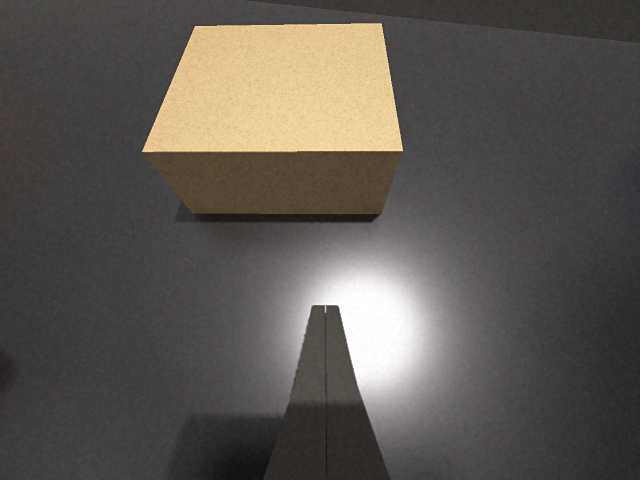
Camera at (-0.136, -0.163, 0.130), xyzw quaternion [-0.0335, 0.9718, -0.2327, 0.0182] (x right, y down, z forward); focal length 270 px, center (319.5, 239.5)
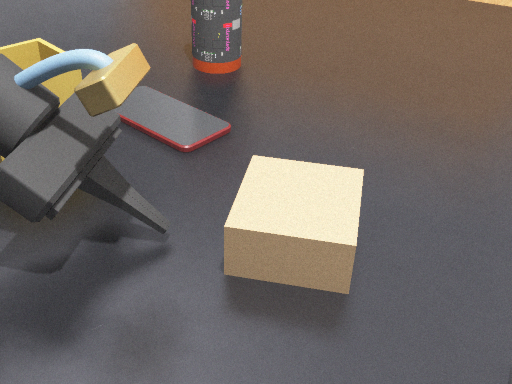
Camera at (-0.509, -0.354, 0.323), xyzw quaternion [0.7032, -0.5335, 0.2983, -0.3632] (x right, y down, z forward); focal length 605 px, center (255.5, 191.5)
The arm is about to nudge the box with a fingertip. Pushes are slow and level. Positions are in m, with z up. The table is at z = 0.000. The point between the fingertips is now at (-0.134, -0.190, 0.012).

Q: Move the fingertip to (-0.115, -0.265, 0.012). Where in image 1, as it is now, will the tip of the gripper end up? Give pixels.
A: (299, 172)

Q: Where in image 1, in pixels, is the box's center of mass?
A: (286, 118)

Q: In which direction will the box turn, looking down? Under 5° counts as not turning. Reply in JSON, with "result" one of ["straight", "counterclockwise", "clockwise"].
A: {"result": "straight"}
